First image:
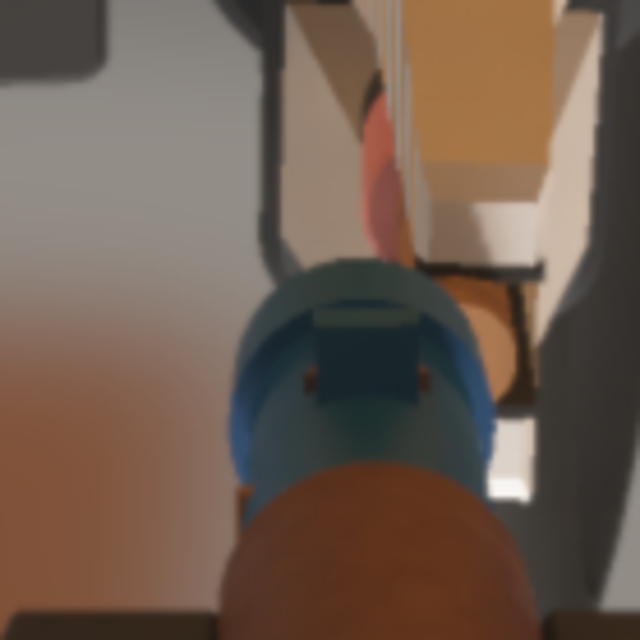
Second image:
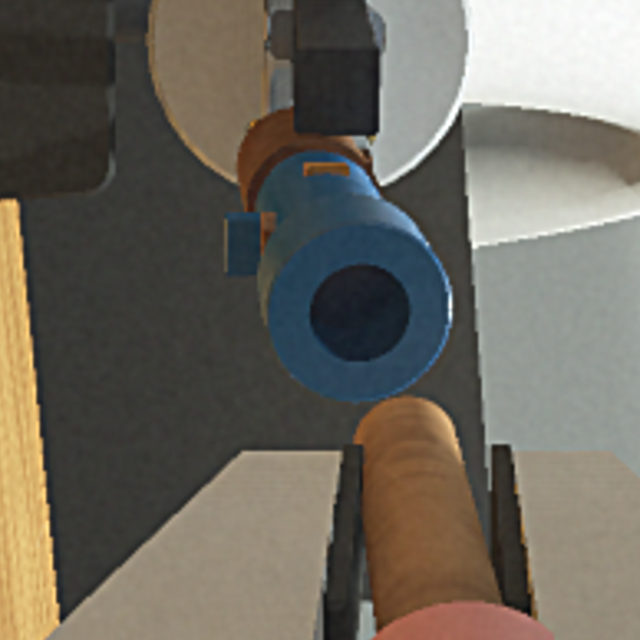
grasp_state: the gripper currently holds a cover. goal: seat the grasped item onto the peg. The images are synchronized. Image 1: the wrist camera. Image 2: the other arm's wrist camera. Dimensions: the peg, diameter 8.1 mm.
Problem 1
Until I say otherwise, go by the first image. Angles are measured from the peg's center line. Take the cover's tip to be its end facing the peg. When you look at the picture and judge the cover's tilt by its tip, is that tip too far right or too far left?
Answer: The tip is too far left.

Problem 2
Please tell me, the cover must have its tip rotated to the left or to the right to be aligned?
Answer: To the right.

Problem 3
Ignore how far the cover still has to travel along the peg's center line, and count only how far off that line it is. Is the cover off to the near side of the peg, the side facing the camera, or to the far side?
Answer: near

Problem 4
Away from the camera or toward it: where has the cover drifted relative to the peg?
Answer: Toward it

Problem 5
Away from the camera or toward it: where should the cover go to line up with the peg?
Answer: Away from it

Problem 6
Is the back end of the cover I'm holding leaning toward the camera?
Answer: Yes.

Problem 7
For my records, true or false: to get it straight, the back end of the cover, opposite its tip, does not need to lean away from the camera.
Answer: False

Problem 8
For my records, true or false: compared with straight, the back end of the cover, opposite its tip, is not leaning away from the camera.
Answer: True

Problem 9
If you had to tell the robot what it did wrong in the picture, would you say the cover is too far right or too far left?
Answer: I'd say it's too far left.

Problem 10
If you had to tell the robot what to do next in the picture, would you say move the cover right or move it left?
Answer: I'd say move it right.
